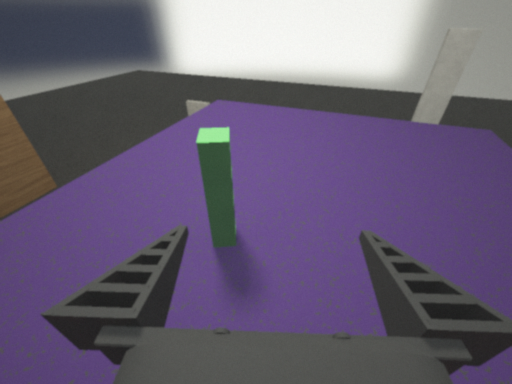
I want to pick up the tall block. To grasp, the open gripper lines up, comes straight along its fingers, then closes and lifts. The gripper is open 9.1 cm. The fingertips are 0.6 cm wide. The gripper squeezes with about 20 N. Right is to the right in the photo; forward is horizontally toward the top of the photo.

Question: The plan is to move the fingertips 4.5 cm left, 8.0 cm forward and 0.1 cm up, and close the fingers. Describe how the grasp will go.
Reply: The fingers miss it, and close on air.

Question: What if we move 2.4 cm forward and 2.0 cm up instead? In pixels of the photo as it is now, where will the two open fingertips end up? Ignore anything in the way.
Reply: [192, 174] and [353, 177]

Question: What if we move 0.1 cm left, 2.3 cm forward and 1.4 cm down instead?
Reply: [198, 219] and [340, 222]

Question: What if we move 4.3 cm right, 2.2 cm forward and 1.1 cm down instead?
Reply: [266, 216] and [412, 220]

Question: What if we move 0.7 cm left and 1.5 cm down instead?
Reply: [180, 248] and [340, 253]
